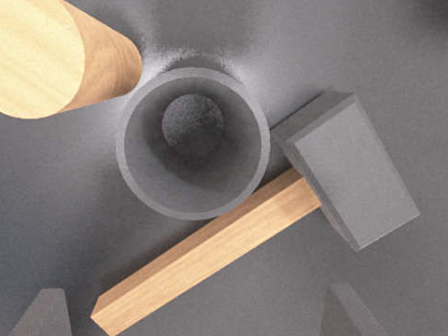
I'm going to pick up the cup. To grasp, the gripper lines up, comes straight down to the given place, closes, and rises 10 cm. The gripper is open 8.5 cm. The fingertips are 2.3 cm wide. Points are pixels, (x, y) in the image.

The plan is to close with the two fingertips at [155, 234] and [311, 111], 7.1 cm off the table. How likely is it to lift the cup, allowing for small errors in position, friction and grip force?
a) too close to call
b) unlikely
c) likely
a
